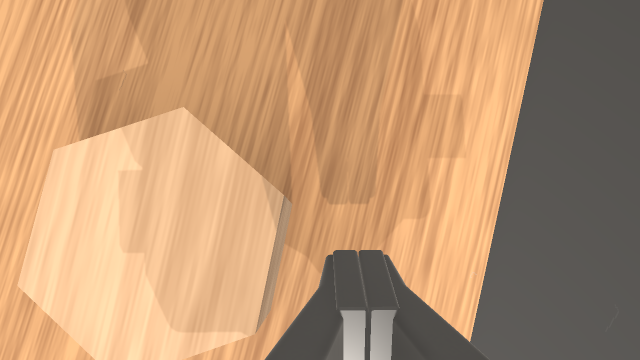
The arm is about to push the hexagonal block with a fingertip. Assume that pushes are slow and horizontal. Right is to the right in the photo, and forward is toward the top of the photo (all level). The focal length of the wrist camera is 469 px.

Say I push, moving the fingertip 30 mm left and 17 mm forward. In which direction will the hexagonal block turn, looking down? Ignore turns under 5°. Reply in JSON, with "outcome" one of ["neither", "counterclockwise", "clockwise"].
{"outcome": "counterclockwise"}
